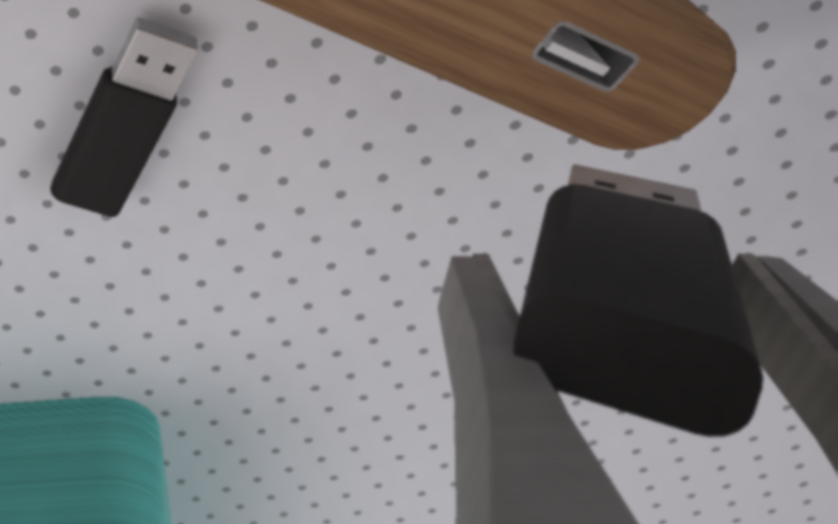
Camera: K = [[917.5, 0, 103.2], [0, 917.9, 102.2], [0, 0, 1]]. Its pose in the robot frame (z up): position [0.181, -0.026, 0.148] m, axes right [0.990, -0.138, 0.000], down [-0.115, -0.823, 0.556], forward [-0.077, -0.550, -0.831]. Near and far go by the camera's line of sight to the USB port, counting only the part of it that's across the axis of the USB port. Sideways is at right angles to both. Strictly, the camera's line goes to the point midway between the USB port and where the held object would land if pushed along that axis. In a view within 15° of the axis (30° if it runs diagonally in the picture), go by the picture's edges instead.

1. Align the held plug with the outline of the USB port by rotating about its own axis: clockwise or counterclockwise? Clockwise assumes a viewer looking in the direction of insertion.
Clockwise
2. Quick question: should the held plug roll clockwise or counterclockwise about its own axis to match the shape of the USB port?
Clockwise
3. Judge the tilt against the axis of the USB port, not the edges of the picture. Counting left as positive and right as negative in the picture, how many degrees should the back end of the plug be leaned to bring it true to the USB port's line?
-8.0°
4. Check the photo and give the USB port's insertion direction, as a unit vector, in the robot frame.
[0.00, 0.00, -1.00]
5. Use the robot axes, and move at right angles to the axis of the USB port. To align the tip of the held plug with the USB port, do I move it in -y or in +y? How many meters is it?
+y, 0.0007 m
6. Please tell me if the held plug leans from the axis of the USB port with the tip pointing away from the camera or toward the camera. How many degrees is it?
Away, 33.9°
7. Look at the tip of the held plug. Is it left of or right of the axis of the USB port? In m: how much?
Left, 0.0057 m
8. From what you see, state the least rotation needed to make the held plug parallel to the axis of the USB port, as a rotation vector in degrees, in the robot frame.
[22, 27, 0]
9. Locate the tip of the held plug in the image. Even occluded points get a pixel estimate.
[628, 195]
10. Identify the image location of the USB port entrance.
[585, 57]
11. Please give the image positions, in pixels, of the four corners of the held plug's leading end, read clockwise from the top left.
[572, 162], [697, 189], [687, 228], [563, 200]
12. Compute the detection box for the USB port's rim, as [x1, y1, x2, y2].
[535, 24, 635, 88]
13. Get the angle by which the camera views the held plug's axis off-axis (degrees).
16.8°
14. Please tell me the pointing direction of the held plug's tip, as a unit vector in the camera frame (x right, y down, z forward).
[0.48, -0.20, 0.85]
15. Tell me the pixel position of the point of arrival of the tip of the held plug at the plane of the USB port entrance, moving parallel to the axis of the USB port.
[533, 67]
